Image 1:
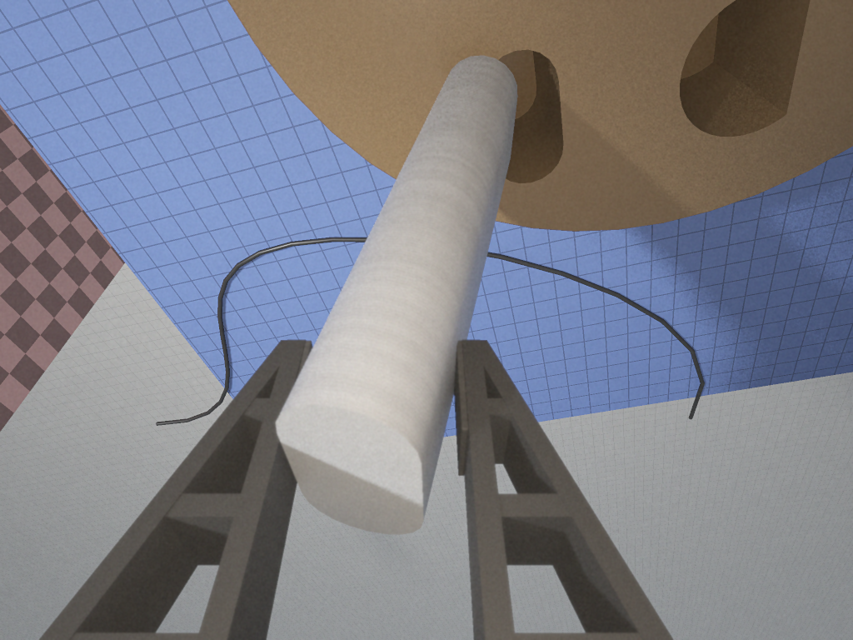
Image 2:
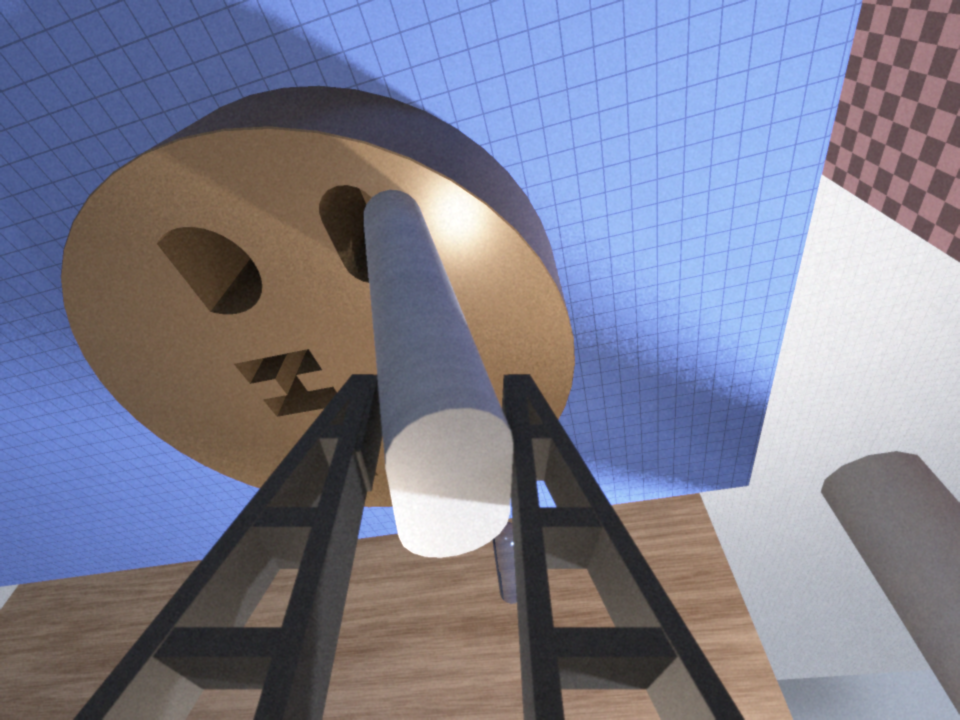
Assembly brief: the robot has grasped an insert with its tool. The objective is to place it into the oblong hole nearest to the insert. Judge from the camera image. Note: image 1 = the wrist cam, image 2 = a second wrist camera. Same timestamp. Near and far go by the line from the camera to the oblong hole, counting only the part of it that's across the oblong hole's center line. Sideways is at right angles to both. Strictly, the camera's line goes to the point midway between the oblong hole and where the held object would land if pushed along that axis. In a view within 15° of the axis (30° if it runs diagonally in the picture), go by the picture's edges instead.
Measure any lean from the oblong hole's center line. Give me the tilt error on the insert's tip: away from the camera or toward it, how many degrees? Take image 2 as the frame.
Away from the camera, 11°

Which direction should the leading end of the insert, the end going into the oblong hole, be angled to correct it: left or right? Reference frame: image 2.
right

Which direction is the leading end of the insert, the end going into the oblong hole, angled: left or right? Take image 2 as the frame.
left

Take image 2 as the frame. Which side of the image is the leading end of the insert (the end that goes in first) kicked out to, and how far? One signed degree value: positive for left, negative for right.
10°

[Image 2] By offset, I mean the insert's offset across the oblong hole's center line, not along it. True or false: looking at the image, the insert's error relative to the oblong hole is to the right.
True

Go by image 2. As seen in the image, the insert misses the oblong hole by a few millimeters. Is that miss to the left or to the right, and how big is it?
To the right, 12.2 mm

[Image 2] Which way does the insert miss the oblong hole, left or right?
right

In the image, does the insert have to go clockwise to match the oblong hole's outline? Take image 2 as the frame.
No.

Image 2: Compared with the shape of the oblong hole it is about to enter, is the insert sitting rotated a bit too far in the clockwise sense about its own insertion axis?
Yes
